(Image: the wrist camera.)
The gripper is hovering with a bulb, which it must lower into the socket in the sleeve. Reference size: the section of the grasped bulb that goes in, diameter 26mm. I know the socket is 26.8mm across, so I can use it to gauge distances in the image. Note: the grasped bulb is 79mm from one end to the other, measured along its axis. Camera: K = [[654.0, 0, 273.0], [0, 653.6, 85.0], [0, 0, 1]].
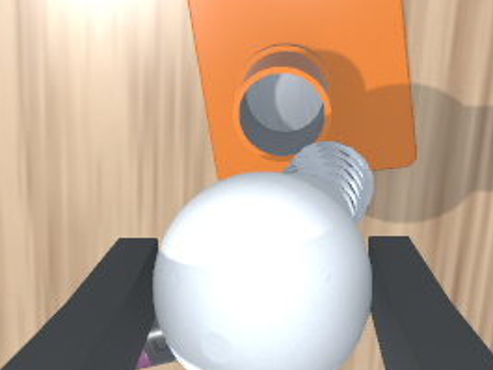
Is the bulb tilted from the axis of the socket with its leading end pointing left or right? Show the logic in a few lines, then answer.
Leading end at [332, 180]
50 mm back along its center line: [271, 268]
If it were straight, that would be at [340, 264]
The difference has a component of 68.3 px left
At about 4.52 px/mm, that's 68.3 / 4.52 = 15.1 mm
Its rear end leans asin(15.1 / 50) = 18° that way, so its leading end points right
Answer: right
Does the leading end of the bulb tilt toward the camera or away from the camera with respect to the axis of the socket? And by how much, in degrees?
toward, 3°
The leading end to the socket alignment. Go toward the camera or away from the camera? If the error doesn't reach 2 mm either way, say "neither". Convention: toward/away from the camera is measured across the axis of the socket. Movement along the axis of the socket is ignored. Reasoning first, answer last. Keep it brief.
Leading end at [332, 180], socket at [281, 115]
Gap along the axis ≈ 13.9 mm
Pushed straight in, it lands at [330, 163]
Its miss has a component of 47.8 px away from the camera
Scale that way ≈ 3.06 px/mm
Offset = 47.8 / 3.06 = 15.6 mm
Answer: toward
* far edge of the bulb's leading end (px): [331, 216]
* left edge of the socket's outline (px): [238, 114]
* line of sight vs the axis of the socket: 16°
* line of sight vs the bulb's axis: 29°
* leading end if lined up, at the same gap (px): [279, 128]
